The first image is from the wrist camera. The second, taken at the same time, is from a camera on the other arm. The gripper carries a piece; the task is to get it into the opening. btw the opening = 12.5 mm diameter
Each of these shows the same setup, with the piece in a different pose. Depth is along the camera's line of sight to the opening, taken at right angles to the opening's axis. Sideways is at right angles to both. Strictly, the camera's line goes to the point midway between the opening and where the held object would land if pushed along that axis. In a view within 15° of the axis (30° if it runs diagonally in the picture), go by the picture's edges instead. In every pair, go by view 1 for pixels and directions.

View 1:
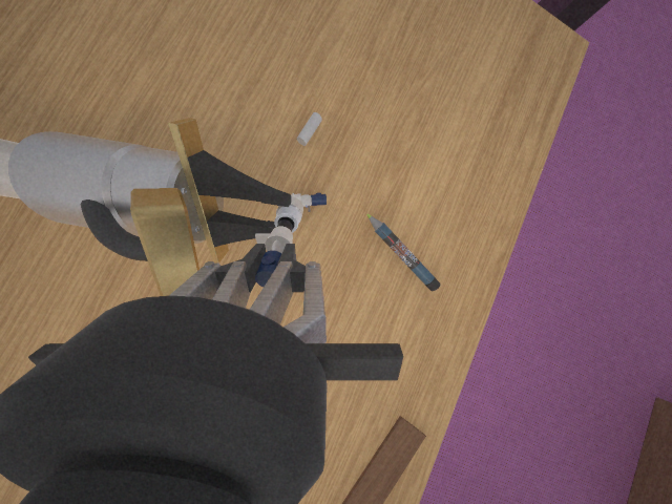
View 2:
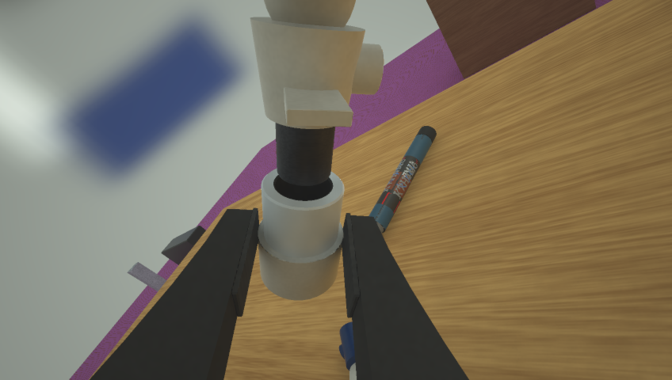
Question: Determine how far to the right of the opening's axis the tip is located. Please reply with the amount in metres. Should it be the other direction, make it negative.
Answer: -0.0001

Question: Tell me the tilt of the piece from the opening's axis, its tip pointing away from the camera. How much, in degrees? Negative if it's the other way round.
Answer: 1

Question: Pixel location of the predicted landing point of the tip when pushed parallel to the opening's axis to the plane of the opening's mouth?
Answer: (286, 224)

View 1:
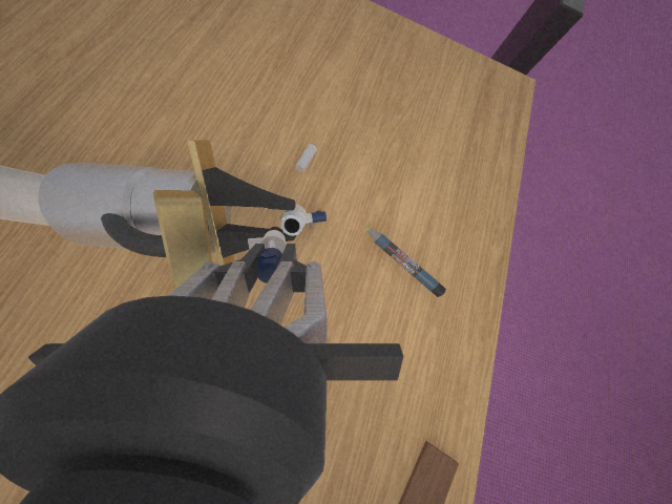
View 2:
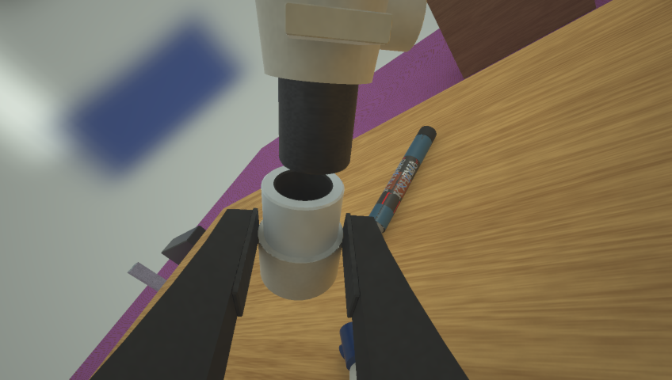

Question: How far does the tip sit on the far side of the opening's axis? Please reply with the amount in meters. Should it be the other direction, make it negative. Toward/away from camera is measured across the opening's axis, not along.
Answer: 0.0062

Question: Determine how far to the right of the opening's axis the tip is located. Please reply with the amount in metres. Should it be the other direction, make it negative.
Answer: -0.0100

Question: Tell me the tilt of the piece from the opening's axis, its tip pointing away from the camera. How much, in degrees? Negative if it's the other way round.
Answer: 4

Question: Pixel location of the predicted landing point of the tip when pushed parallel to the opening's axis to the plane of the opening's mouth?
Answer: (278, 227)
